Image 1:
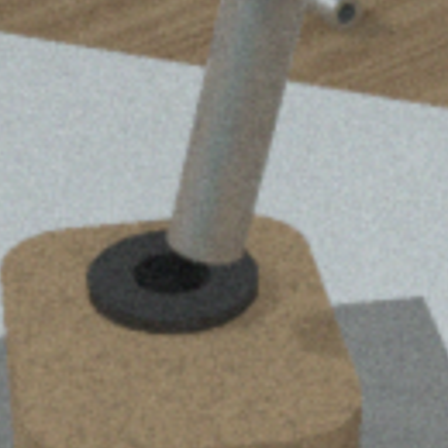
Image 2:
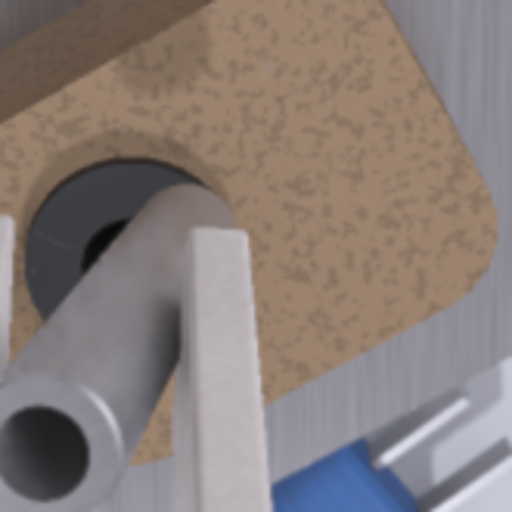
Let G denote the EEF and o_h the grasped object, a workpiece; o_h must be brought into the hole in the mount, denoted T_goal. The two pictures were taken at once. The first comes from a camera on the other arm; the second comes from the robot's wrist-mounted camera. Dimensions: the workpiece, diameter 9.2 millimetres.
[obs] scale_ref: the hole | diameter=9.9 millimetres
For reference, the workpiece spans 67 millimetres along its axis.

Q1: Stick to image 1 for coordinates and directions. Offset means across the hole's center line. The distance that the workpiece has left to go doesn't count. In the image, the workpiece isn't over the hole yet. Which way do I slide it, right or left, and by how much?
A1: Left, 4.0 mm
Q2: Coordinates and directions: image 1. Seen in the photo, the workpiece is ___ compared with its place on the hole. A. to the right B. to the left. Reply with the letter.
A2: A
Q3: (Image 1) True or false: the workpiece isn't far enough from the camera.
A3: True
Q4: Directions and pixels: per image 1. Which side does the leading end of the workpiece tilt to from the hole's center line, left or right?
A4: left
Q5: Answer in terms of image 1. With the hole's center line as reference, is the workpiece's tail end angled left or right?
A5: right
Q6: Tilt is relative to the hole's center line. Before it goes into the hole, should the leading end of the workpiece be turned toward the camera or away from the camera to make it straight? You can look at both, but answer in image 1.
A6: away
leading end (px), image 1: (205, 244)
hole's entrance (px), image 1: (172, 273)
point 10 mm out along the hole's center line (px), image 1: (170, 201)
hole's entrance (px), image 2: (131, 265)
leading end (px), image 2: (186, 233)
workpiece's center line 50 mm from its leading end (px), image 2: (93, 375)
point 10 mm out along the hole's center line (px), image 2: (131, 307)
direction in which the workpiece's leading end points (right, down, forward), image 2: [0.15, -0.09, 0.98]
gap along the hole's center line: 8.4 mm
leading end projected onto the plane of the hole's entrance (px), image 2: (185, 202)
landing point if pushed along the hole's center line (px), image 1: (206, 304)
